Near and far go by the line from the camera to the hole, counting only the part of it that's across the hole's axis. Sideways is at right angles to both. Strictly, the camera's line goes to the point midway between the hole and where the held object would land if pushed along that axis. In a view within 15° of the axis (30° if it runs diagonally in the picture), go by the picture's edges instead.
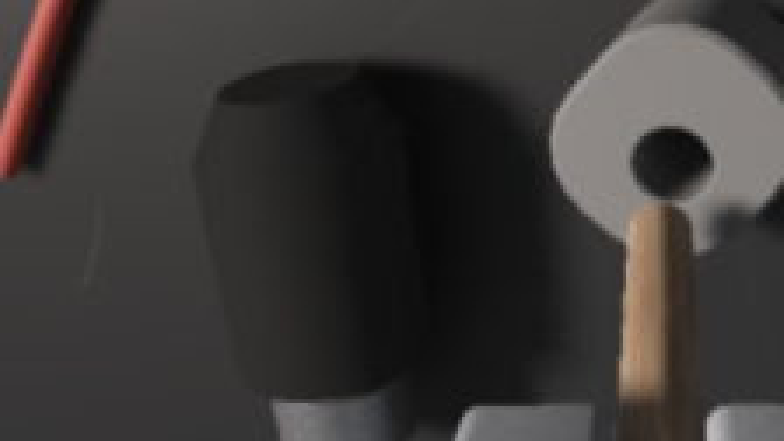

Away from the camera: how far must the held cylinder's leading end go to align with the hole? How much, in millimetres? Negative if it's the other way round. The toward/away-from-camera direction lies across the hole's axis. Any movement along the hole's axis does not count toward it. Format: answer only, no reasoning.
-4
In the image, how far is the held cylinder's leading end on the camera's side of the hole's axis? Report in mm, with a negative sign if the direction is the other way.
-4
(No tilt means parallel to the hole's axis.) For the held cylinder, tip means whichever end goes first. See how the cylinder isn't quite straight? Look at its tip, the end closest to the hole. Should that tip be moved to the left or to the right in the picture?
Right
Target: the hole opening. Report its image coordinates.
(673, 166)
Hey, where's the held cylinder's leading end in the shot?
(661, 231)
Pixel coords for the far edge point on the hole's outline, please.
(657, 198)
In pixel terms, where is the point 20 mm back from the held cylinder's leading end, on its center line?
(661, 341)
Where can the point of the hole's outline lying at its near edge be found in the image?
(689, 132)
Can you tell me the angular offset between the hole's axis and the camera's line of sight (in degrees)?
23°
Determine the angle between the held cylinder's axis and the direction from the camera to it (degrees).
25°
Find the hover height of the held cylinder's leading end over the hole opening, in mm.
6 mm
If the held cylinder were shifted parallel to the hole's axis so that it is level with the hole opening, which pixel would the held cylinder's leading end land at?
(672, 206)
